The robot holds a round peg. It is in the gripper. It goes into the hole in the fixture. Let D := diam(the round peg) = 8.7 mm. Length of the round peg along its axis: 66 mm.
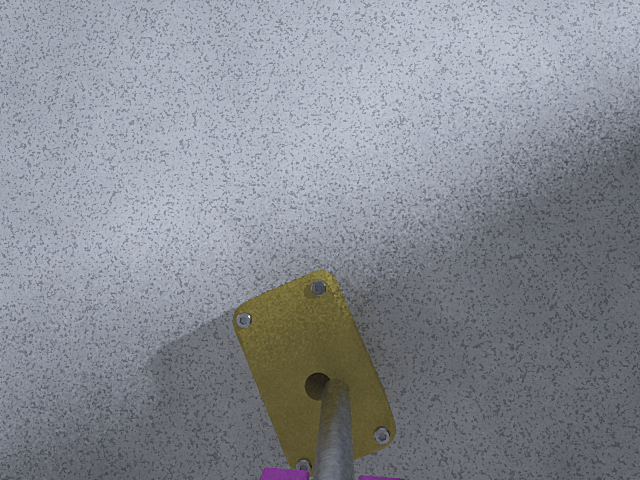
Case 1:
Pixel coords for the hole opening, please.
[318, 386]
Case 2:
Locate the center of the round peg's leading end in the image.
[336, 392]
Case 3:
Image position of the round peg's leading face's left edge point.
[322, 390]
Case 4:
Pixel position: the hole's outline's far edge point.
[316, 400]
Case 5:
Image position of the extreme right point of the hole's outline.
[332, 388]
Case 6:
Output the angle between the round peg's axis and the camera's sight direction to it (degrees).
29°
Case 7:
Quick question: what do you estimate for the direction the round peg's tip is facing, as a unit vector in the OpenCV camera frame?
[0.07, -0.04, 1.00]
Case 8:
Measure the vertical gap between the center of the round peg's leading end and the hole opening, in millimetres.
2.5 mm
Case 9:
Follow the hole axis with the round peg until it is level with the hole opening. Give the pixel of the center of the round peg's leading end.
[336, 388]
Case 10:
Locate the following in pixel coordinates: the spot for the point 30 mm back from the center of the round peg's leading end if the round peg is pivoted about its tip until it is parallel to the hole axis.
[334, 453]
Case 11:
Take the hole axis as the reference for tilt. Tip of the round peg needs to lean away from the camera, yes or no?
Yes
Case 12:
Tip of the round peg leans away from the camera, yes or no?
No
